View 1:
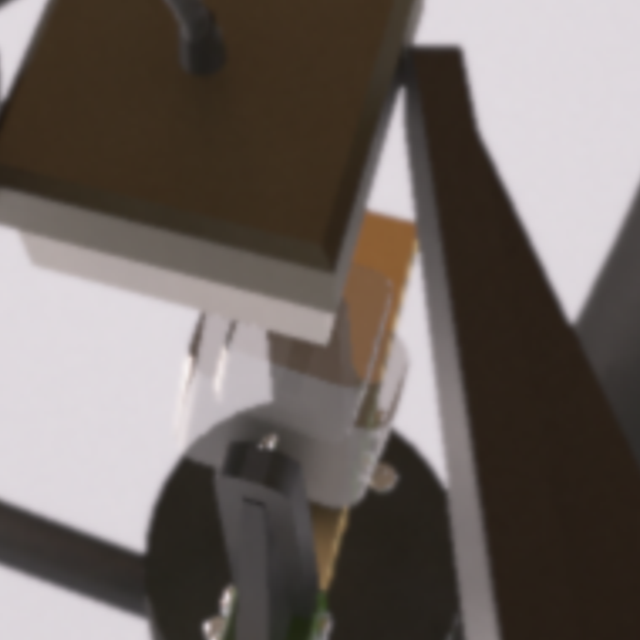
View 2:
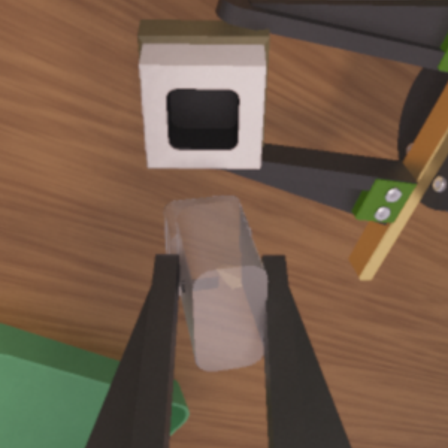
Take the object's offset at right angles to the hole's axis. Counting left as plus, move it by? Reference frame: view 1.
8.2 mm
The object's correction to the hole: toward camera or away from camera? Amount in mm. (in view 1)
Away from camera, 3.8 mm.
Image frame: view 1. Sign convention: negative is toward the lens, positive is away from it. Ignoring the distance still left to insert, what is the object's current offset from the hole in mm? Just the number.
-3.8
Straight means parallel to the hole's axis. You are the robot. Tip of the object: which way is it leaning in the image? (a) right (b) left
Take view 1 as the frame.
a
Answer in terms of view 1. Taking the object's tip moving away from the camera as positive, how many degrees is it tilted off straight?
8°
